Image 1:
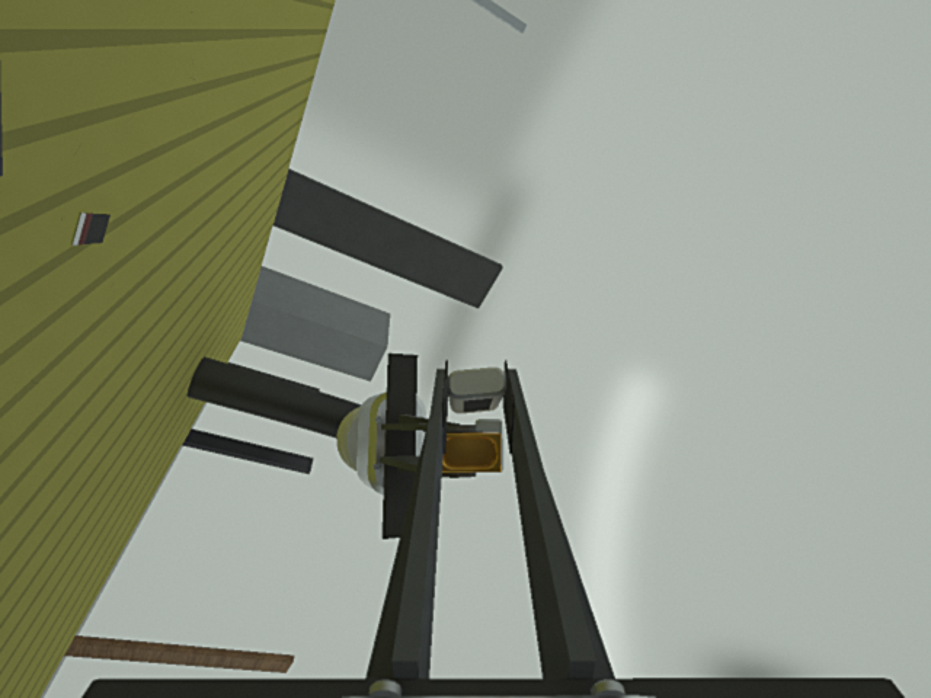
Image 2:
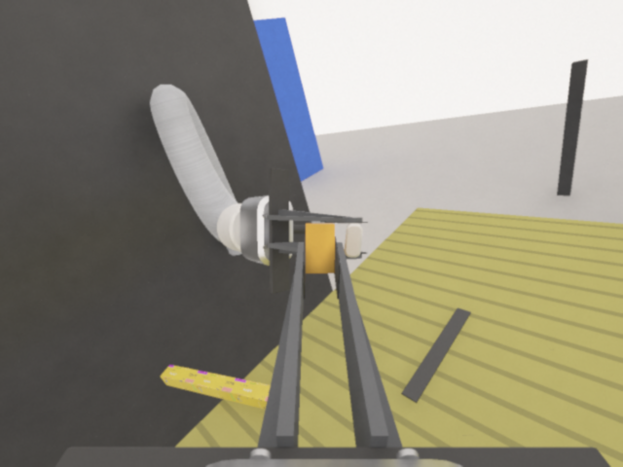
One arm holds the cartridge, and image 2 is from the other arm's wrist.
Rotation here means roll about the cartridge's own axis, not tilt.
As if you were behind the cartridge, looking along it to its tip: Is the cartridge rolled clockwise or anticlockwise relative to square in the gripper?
anticlockwise
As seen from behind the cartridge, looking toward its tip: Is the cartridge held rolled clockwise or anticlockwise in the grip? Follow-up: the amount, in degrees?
anticlockwise, 6 degrees
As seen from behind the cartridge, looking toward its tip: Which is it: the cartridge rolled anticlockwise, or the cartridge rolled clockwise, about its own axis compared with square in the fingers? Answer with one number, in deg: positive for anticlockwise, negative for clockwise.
6
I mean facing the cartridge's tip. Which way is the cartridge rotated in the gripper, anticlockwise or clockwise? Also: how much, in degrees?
clockwise, 6 degrees
